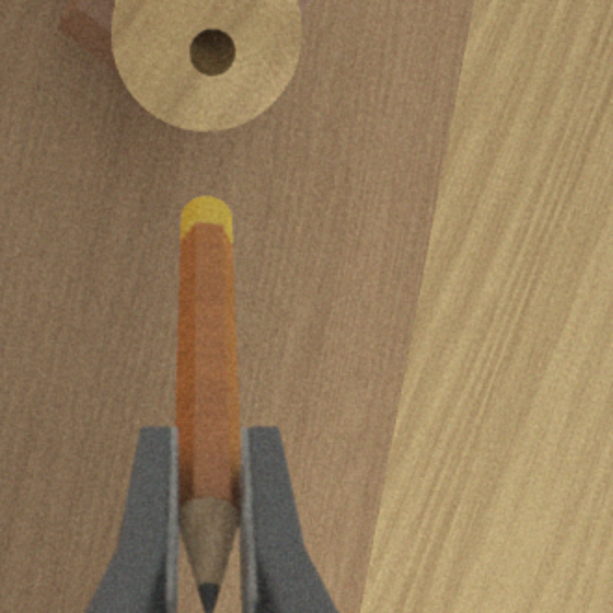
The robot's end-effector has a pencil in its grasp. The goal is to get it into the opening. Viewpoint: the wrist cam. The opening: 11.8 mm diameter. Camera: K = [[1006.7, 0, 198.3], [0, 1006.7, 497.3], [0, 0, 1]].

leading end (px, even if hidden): [206, 217]
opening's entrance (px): [212, 52]
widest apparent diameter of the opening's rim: 48 px
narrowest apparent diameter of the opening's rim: 46 px
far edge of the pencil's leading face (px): [206, 235]
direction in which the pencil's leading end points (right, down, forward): [0.00, -0.71, 0.71]
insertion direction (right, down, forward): [0.00, -0.70, 0.71]
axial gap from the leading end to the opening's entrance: 75 mm
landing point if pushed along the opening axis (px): [204, 68]
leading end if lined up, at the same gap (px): [216, 199]
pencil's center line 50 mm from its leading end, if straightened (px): [207, 368]
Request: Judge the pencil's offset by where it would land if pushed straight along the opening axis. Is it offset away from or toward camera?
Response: Away
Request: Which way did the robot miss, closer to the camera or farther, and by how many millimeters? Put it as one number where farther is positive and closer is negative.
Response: +4 mm
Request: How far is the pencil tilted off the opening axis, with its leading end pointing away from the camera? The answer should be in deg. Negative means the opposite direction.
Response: 0
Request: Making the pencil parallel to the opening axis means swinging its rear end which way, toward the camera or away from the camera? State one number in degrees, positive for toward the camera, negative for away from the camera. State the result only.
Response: 0
